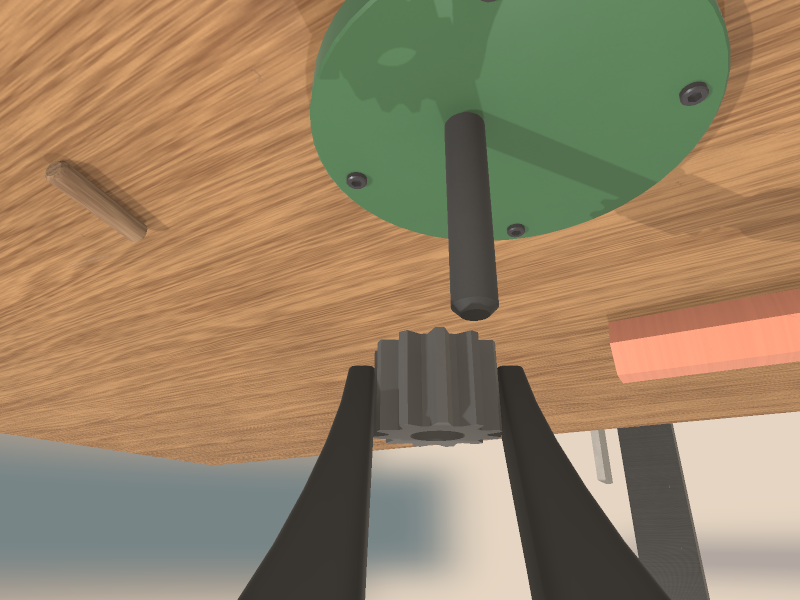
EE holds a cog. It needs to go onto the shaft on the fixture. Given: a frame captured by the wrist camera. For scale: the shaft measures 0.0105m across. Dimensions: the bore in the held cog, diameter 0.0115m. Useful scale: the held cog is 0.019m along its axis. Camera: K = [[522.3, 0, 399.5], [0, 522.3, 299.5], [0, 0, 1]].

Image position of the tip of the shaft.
x=475, y=315
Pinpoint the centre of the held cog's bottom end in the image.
x=434, y=349
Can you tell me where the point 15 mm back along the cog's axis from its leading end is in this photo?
x=436, y=417
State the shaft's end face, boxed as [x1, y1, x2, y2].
[460, 309, 490, 320]
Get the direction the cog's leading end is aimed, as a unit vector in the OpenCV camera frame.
[0.00, -0.91, 0.42]
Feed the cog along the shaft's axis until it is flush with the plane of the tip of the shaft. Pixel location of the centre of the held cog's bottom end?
x=434, y=323
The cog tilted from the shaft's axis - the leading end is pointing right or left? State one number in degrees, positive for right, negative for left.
0
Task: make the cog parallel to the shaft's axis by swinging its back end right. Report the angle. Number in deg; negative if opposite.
0
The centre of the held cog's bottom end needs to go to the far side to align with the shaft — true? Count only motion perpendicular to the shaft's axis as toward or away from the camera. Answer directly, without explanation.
no
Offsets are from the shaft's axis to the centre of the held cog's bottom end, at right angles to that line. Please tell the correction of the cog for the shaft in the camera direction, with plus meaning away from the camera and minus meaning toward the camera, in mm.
-4 mm
